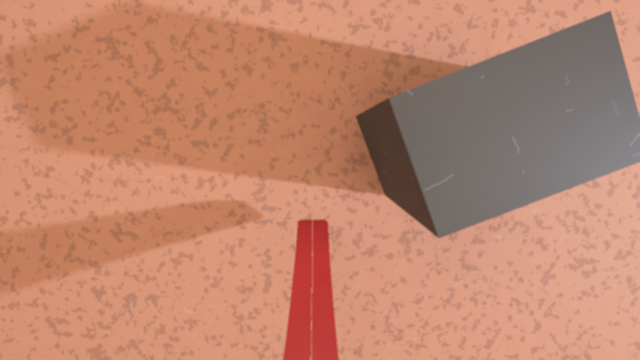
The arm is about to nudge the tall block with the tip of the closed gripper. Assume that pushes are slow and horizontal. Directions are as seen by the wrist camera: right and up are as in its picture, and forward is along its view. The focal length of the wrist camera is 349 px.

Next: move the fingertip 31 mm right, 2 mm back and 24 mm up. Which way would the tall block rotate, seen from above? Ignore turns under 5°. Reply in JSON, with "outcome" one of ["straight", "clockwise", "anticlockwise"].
{"outcome": "straight"}

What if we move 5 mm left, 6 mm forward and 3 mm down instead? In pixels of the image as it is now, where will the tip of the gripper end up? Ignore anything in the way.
[299, 230]
